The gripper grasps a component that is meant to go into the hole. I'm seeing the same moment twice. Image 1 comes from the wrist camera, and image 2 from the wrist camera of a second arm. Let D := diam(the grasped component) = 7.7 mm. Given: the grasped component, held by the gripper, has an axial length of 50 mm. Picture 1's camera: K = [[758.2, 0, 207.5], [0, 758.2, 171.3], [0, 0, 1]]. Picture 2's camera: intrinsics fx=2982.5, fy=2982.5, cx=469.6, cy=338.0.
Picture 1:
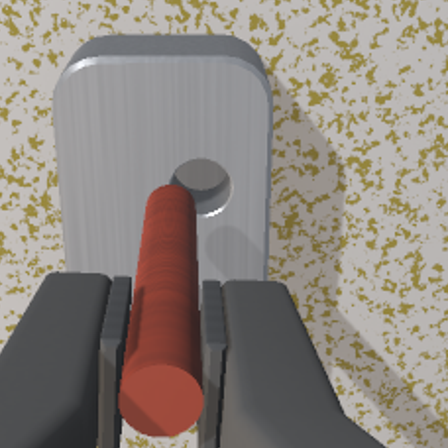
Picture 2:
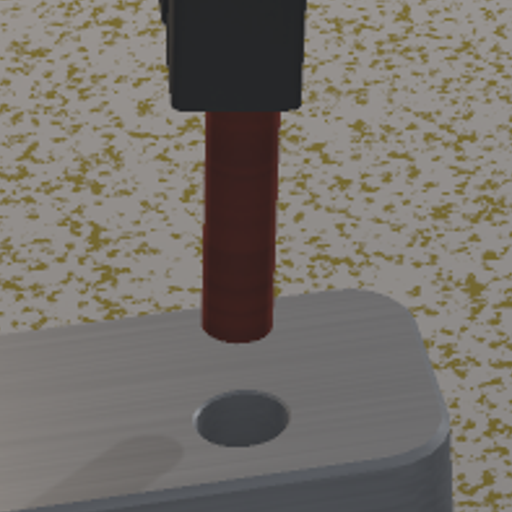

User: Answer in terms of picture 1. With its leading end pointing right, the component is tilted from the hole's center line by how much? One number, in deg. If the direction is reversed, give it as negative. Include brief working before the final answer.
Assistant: Leading end at [170, 208]
50 mm back along its center line: [161, 399]
If it were straight, that would be at [154, 439]
The difference has a component of 6.3 px right
At about 10.87 px/mm, that's 6.3 / 10.87 = 0.6 mm
Its back end leans asin(0.6 / 50) = 1° that way, so its leading end points left
Answer: -1

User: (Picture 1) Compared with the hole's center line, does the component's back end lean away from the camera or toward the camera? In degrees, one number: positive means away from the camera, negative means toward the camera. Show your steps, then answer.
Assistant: If it were straight, the component would be seen about 26° from end-on
It's seen about 20° from end-on
Its back end leans 26 - 20 = 6° toward the camera, so its leading end points away from the camera
Answer: -6

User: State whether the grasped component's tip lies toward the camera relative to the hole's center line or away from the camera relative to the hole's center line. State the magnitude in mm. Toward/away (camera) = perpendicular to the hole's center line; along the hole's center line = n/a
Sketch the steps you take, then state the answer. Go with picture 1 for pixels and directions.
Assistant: Picture 1: leading end at [170, 208], hole at [201, 188]
Picture 2: leading end at [237, 323], hole at [242, 418]
Let g be the gap along the axis, d the offset away from picture 1's camera, and s the offset to the right in picture 1
s ≈ -4.7 mm
In picture 1 it looks 3.0 mm out along the axis: 0.41 g + 0.91 d + 0.04 s = 3.0
In picture 2 it looks 10.2 mm out along the axis: 0.82 g - 0.03 d - 0.58 s = 10.2
Solving: g = 9.1 mm, d = -0.6 mm
Answer: 0.6 mm toward

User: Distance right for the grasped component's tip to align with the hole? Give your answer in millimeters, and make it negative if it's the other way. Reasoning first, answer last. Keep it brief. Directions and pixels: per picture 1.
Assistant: Leading end at [170, 208], hole at [201, 188]
Gap along the axis ≈ 9.1 mm
Pushed straight in, it lands at [172, 184]
Its miss has a component of 28.6 px left
Scale that way ≈ 6.06 px/mm
Offset = 28.6 / 6.06 = 4.7 mm
Answer: 4.7
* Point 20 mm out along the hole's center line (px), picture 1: [201, 246]
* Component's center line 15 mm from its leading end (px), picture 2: [240, 204]
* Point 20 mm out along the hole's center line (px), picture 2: [229, 262]
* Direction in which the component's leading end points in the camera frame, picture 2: [-0.07, 0.83, 0.55]
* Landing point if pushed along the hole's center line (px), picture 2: [242, 392]

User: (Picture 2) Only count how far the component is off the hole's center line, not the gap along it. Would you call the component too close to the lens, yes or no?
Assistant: No

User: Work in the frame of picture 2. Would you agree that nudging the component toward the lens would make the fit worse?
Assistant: No
